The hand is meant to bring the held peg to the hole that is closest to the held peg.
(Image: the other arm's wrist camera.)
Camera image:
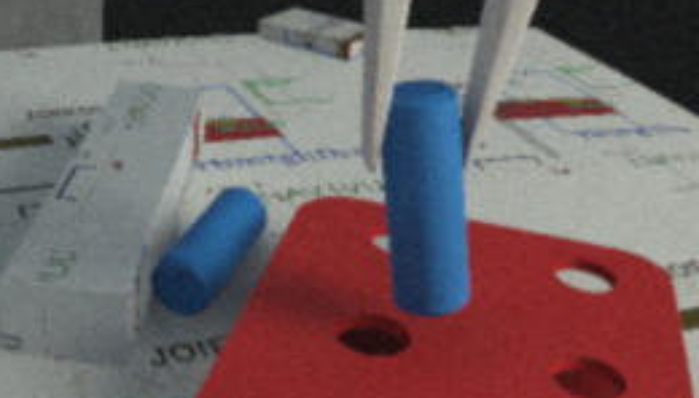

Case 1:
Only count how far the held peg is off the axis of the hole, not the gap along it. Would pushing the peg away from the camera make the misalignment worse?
Yes
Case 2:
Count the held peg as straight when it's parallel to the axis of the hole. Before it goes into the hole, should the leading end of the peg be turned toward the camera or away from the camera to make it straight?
away
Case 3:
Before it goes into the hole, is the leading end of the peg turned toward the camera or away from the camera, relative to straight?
toward
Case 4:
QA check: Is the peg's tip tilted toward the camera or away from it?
The tip is tilted 3° toward the camera.
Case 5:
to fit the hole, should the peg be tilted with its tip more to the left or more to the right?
left
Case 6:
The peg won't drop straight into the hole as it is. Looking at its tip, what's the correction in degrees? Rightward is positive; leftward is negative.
-12°
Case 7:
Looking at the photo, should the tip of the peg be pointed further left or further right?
It should be pointed further left.
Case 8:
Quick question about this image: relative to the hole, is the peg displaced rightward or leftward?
It's displaced rightward.
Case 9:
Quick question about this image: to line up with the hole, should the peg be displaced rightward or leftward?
It should be displaced leftward.
